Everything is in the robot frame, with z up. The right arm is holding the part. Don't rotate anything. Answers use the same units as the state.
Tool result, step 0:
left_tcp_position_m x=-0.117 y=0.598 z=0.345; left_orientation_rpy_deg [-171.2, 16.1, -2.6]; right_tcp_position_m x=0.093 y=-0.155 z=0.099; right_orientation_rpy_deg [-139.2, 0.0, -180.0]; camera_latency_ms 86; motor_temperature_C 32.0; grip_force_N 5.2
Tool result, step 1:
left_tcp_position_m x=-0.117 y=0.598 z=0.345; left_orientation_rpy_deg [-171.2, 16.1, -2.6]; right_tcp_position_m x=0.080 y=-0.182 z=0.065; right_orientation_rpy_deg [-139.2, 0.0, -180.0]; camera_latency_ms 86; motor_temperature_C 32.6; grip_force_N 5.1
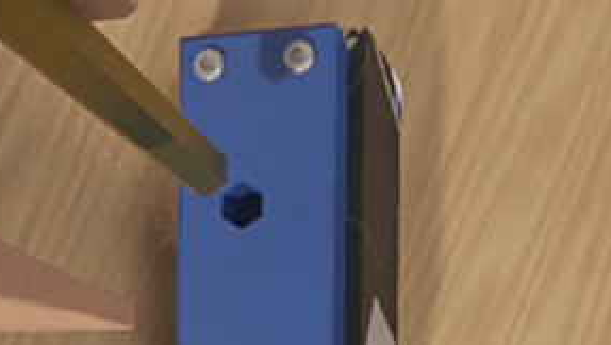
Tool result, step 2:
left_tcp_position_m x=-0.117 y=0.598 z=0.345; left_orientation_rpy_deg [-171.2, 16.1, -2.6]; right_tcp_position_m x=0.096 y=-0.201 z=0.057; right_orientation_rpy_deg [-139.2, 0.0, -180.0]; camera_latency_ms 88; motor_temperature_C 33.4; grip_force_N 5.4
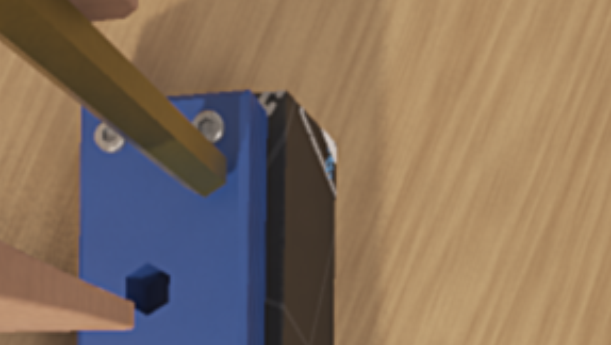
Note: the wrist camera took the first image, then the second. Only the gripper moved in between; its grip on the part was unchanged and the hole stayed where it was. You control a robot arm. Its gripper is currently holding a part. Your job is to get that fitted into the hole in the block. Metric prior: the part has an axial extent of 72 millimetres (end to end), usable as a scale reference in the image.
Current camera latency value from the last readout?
88 ms
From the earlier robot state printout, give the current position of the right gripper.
x=0.096 y=-0.201 z=0.057
